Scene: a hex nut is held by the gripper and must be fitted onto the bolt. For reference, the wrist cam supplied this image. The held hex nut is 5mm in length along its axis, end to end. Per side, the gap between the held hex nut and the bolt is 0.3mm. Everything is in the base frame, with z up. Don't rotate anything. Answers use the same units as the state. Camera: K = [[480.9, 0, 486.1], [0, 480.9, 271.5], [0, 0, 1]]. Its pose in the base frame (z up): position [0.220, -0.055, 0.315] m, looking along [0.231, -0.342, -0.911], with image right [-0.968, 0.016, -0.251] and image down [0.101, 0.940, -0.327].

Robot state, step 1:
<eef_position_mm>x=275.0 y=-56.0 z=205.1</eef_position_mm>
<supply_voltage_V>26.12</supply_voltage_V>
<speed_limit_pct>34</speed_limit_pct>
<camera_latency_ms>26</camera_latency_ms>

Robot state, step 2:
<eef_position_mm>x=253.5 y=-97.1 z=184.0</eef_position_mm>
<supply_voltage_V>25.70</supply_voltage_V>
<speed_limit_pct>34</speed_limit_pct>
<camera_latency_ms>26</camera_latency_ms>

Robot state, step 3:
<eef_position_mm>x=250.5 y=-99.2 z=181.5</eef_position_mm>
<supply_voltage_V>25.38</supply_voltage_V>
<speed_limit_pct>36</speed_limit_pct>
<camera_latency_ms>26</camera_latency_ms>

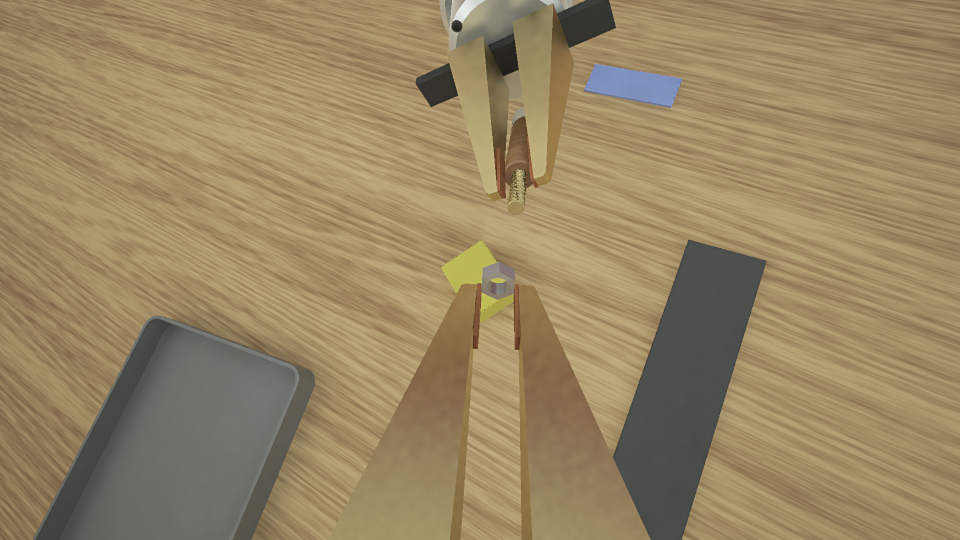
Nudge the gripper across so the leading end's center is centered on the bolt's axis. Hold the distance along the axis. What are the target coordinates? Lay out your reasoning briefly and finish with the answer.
Now at x=250.5 y=-99.2 z=181.5
Move by x=-4.4 y=-2.7 z=4.5
x: 250.5 - 4.4 = 246.1
y: -99.2 - 2.7 = -101.9
z: 181.5 + 4.5 = 186.0
Answer: x=246.1 y=-101.9 z=186.0

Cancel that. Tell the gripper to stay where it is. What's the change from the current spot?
x=0.0 y=0.0 z=0.0

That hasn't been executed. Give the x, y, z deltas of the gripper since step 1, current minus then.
x=-24.5 y=-43.2 z=-23.6
